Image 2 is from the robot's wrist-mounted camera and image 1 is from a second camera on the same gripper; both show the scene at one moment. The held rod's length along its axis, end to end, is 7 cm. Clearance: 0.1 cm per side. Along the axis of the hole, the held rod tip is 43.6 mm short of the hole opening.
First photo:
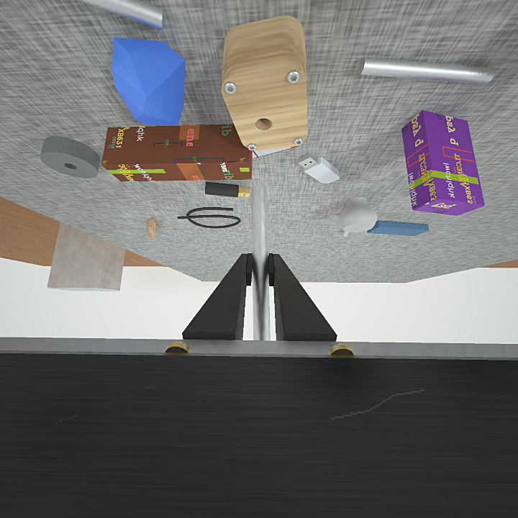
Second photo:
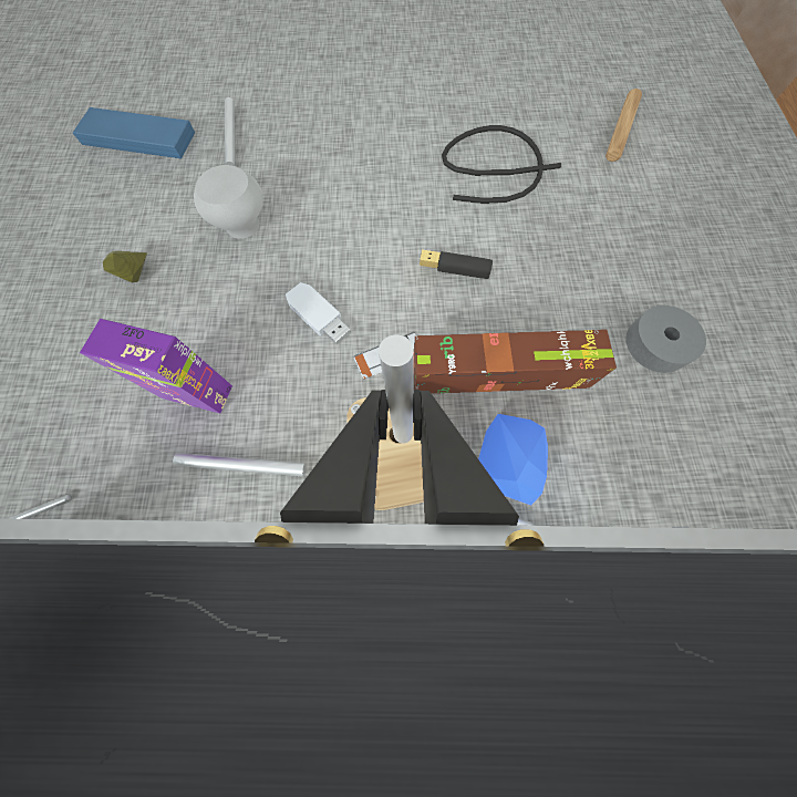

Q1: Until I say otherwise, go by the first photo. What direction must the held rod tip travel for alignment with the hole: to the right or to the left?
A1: right
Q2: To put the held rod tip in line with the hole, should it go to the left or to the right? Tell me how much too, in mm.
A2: 2.1 mm right
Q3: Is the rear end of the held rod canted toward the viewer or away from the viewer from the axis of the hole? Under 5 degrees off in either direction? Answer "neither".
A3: neither
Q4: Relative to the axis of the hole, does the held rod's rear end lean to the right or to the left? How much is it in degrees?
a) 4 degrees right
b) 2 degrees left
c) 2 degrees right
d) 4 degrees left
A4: c
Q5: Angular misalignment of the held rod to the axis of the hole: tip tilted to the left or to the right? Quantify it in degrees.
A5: 2 degrees left
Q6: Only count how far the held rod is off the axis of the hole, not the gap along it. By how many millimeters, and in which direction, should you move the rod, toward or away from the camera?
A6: 10.7 mm away from the camera
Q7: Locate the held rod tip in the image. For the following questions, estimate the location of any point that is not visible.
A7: (258, 188)
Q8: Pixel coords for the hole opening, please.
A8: (263, 125)
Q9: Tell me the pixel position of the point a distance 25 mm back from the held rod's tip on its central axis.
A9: (259, 239)
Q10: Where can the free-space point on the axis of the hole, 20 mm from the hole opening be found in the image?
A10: (263, 157)
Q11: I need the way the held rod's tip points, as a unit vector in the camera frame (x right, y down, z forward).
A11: [-0.02, -0.98, 0.22]
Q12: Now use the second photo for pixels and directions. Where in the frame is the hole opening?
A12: (398, 433)
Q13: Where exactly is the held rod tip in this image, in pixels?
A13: (403, 433)
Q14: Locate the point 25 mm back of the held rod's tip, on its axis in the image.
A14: (401, 414)
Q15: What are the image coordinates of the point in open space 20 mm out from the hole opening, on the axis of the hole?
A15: (398, 422)
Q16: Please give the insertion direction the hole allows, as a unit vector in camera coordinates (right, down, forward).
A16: [0.00, 0.34, 0.94]
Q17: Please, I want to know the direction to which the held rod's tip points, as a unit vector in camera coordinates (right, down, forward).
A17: [0.03, 0.35, 0.94]
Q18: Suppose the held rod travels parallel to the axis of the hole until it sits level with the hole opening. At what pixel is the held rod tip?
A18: (402, 455)
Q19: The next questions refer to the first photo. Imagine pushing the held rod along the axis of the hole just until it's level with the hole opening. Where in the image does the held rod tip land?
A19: (259, 110)
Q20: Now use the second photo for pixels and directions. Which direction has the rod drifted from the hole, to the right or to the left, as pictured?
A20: It has drifted to the right.
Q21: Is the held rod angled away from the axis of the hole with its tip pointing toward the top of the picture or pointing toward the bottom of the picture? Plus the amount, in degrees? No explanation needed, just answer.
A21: 1 degree down
